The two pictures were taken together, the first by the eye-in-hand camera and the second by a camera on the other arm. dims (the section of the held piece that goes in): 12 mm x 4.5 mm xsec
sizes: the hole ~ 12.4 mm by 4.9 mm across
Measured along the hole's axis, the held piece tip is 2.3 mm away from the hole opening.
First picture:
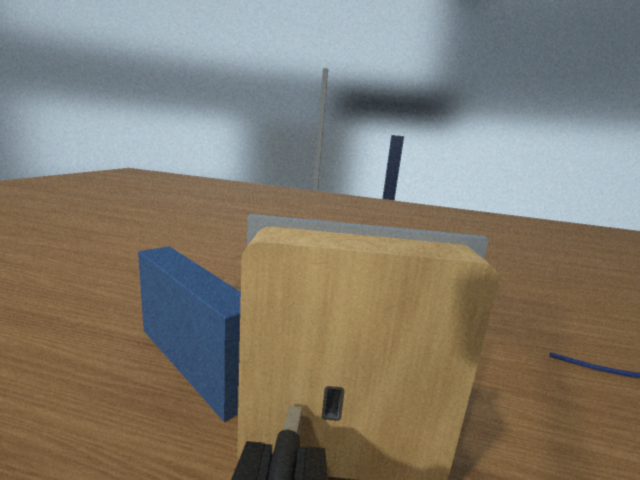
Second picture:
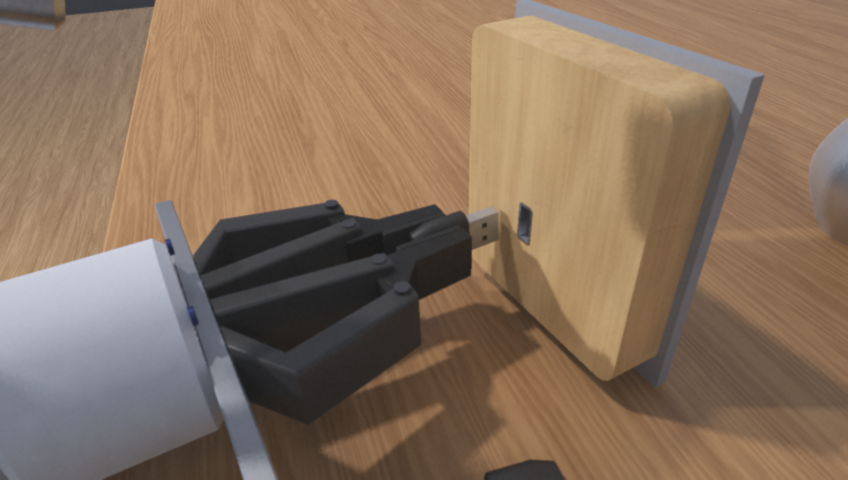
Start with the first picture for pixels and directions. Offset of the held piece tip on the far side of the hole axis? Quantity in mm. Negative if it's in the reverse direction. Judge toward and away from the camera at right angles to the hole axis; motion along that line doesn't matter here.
6
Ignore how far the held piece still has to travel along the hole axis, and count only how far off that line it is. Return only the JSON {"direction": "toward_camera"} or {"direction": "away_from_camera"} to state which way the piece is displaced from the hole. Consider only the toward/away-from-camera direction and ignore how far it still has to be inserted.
{"direction": "away_from_camera"}
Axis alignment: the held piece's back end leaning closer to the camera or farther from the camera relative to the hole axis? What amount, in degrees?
Farther, 3 degrees
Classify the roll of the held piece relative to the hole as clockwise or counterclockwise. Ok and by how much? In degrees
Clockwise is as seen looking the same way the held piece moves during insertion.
Counterclockwise, 1 degree
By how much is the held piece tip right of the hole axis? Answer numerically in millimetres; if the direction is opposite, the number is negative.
-13
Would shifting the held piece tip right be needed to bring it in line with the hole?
Yes
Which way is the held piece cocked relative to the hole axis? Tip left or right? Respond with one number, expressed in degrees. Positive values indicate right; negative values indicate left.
3
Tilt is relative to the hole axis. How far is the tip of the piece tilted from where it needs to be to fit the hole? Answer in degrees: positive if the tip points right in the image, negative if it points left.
+3°
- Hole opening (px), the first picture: (332, 403)
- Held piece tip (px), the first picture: (294, 419)
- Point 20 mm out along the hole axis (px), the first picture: (332, 453)
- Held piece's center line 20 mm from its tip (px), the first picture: (283, 474)
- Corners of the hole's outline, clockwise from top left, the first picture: (327, 388), (341, 389), (338, 418), (324, 417)
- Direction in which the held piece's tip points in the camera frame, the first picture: [0.10, -0.34, 0.93]
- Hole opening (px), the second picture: (524, 224)
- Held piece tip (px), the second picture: (495, 223)
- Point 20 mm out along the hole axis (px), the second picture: (473, 242)
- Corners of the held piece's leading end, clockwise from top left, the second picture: (491, 205), (498, 211), (499, 240), (492, 234)
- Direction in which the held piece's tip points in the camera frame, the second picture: [0.90, -0.32, 0.30]
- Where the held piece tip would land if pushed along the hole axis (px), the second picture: (500, 221)
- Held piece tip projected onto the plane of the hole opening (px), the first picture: (295, 414)
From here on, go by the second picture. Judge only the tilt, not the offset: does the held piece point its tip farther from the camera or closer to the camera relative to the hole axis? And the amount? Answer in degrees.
Closer, 5 degrees
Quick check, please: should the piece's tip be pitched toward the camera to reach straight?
No
